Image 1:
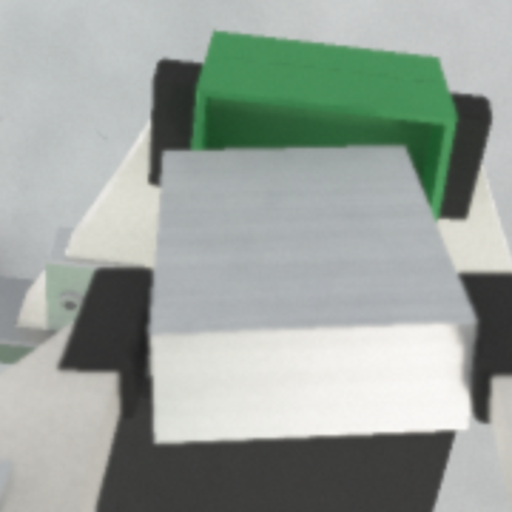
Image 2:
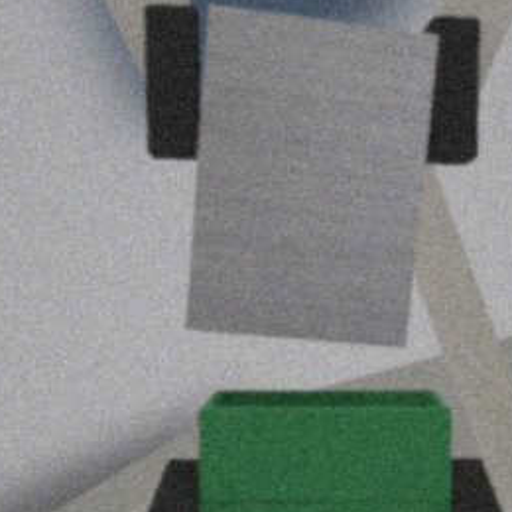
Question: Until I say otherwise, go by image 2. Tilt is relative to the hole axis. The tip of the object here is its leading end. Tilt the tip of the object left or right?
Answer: Right
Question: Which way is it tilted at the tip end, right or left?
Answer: left
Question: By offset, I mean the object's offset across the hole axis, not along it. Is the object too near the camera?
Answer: Yes
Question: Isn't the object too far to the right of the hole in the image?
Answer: No
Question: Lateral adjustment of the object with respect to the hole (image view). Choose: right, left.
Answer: Right
